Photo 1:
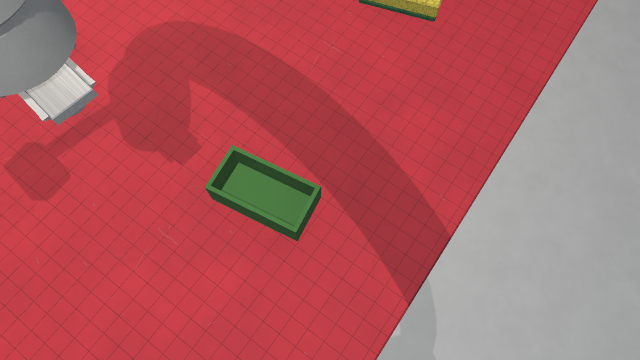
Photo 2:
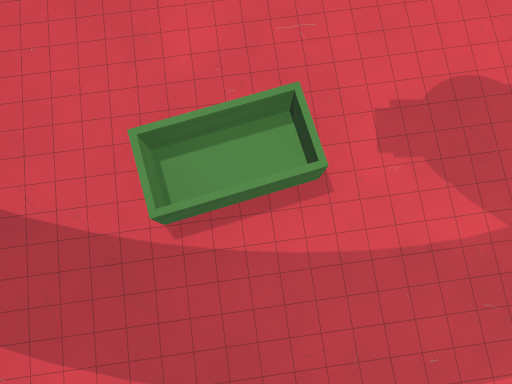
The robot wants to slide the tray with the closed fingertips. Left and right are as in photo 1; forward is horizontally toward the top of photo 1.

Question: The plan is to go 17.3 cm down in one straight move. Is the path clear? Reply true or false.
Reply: true
